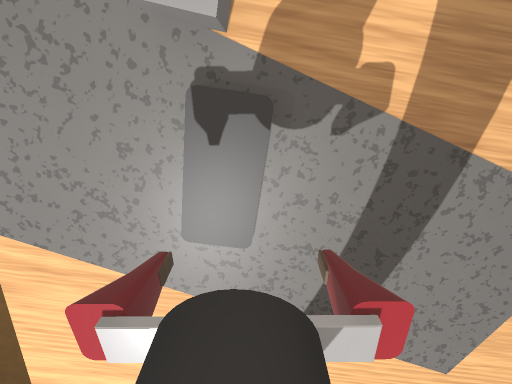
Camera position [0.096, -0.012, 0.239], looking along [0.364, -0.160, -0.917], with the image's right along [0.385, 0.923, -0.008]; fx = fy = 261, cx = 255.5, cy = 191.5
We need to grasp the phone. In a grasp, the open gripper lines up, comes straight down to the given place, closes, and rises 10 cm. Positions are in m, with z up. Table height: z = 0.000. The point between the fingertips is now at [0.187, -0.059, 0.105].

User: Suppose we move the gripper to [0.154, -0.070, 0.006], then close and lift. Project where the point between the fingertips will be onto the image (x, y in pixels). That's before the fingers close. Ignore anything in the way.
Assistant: [225, 167]

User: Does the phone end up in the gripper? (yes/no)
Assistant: yes

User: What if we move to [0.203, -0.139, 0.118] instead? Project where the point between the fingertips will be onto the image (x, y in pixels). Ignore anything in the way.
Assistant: [141, 324]

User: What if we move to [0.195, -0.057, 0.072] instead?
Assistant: [253, 236]

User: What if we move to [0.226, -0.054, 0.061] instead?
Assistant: [271, 256]

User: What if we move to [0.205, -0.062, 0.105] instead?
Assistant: [251, 279]

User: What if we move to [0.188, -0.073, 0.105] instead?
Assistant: [225, 265]

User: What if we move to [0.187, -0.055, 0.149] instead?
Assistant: [248, 311]

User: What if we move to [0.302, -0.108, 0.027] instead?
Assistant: [249, 305]

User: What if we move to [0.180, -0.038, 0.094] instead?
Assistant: [271, 227]
